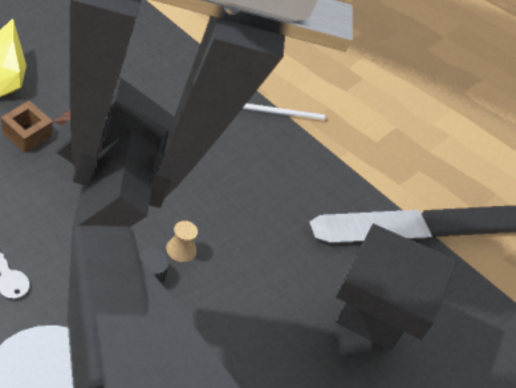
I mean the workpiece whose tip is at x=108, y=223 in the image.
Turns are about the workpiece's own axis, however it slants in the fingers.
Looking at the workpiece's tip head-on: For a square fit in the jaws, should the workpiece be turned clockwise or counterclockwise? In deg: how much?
28° counterclockwise

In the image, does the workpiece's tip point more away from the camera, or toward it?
Toward
